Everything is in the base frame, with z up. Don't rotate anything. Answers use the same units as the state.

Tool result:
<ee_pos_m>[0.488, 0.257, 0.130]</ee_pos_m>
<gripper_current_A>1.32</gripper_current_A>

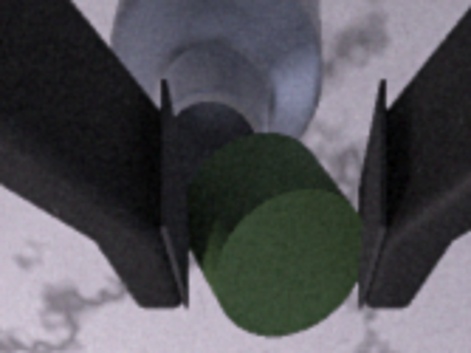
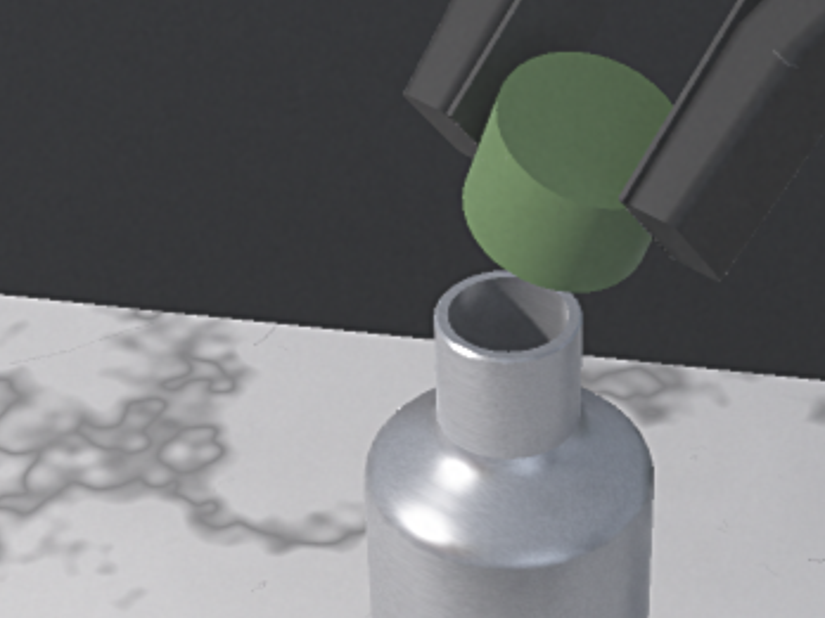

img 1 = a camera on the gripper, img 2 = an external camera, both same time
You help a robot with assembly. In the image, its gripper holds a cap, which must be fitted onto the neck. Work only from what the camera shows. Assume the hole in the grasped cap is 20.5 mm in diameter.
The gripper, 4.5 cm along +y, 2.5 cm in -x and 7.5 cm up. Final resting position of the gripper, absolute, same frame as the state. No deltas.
[0.463, 0.302, 0.205]
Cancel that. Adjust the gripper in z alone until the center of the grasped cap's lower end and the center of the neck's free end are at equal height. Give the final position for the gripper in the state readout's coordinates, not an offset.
[0.488, 0.257, 0.112]
